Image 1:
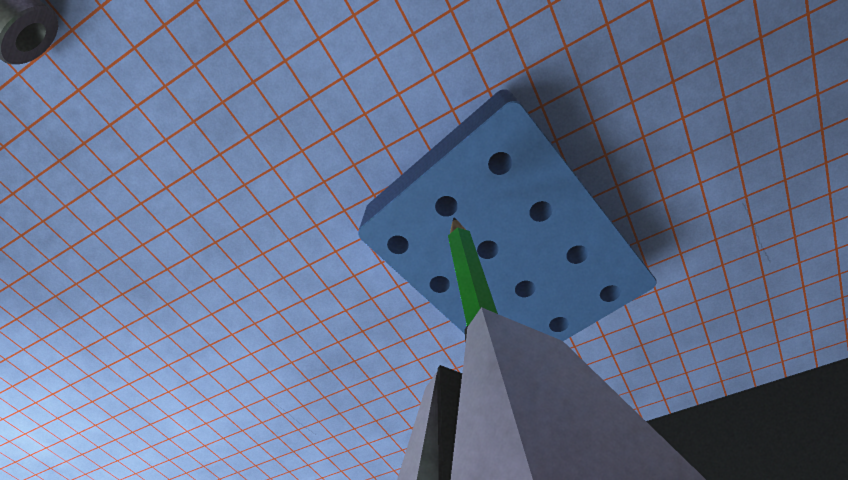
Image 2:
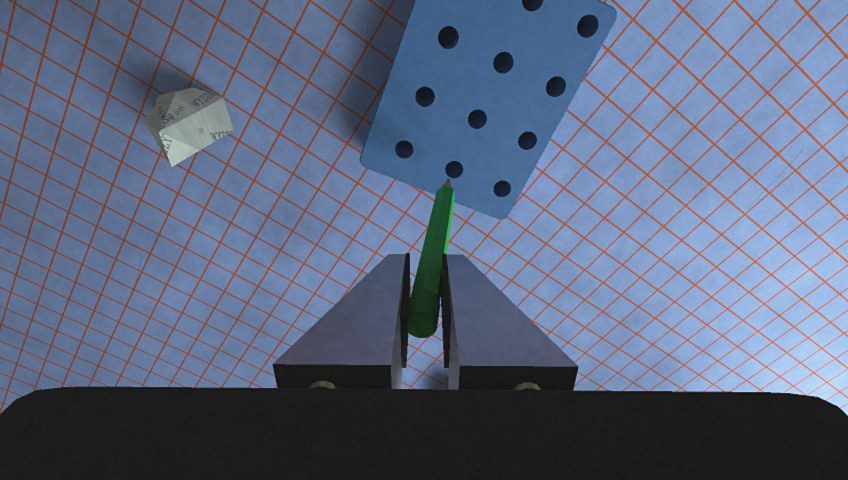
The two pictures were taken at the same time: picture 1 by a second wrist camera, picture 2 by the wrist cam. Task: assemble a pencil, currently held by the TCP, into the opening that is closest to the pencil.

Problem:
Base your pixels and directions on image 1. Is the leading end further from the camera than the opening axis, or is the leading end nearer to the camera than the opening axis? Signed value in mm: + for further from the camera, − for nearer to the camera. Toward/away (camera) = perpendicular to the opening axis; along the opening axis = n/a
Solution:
-2.7

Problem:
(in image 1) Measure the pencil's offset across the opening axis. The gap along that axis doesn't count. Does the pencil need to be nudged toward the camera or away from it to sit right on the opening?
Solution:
Away from it

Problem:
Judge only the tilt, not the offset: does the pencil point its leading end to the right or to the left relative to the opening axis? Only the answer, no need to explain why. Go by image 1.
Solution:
left

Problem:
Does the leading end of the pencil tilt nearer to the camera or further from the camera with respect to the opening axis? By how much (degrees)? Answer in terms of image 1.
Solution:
further, 5°

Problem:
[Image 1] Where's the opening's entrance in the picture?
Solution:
(446, 206)

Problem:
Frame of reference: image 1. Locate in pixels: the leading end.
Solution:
(454, 218)

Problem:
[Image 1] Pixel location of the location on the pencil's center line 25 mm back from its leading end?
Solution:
(461, 245)

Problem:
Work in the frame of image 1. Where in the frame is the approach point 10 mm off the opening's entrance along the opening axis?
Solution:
(447, 216)

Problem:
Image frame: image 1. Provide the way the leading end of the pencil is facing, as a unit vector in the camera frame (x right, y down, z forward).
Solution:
[-0.03, -0.40, 0.92]

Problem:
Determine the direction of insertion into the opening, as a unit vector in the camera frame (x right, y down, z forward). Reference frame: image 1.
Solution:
[0.02, -0.48, 0.88]

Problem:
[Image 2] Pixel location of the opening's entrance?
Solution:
(454, 169)

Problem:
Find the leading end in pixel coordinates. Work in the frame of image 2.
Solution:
(448, 179)

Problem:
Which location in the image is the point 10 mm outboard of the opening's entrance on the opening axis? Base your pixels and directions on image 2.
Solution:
(455, 176)

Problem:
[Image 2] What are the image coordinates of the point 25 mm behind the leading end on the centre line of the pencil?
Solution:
(444, 199)

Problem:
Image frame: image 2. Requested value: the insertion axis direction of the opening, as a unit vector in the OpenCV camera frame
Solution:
[0.01, -0.46, 0.89]

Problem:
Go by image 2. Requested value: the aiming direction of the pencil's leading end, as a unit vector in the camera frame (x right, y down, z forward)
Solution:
[0.11, -0.46, 0.88]

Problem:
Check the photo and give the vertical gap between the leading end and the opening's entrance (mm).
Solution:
17.4 mm

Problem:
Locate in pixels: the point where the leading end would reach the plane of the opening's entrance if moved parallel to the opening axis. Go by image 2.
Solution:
(447, 168)

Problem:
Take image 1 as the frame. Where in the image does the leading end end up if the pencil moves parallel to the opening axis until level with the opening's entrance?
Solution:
(452, 199)

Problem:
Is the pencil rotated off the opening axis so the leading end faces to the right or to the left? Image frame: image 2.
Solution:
right

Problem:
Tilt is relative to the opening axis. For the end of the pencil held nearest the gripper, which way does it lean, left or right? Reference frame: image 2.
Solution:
left

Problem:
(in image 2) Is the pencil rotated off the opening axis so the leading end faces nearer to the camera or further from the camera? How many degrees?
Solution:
further, 1°
